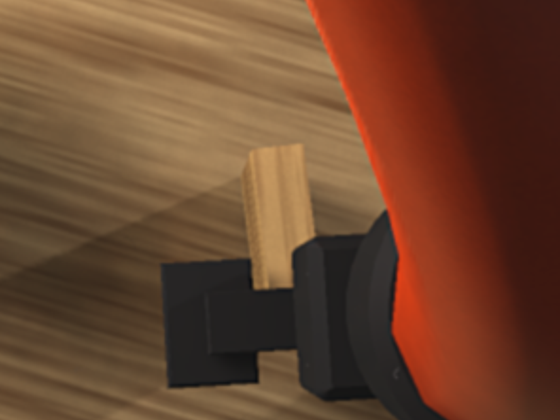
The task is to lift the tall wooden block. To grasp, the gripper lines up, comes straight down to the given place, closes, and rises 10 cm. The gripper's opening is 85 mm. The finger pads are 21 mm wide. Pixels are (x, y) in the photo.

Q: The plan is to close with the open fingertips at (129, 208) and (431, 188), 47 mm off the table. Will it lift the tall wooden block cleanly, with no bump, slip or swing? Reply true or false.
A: true
